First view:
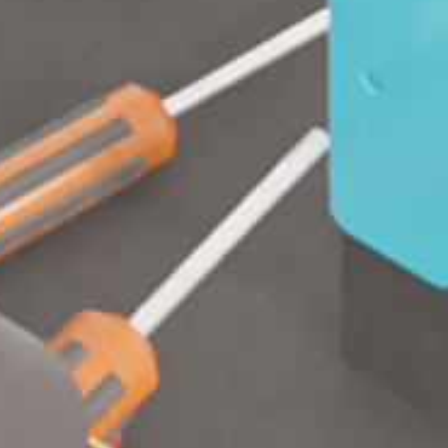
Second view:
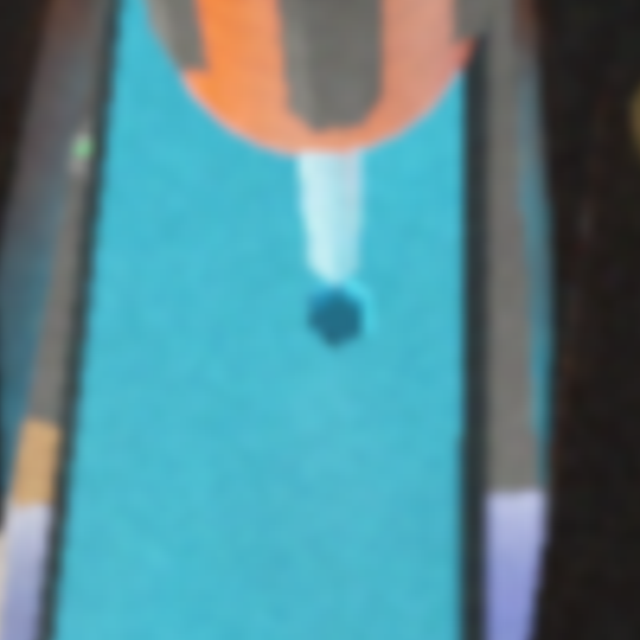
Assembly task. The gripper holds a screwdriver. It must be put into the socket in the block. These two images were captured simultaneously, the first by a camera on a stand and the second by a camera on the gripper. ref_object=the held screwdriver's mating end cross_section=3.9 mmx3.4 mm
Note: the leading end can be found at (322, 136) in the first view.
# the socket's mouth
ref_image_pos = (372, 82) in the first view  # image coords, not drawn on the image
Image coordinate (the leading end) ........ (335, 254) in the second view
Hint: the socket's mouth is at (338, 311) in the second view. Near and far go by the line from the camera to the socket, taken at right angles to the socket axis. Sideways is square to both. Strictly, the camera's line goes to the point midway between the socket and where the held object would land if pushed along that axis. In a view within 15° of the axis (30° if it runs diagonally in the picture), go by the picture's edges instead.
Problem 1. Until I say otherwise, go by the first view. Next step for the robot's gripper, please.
It's lined up and straight, so slide it straight in.
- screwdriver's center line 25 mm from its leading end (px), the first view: (233, 228)
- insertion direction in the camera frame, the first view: [0.58, -0.67, 0.46]
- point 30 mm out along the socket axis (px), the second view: (332, 195)
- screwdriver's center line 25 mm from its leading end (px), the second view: (330, 153)
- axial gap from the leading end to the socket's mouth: 15 mm
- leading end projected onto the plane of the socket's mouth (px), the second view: (338, 307)
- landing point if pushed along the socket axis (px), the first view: (372, 83)
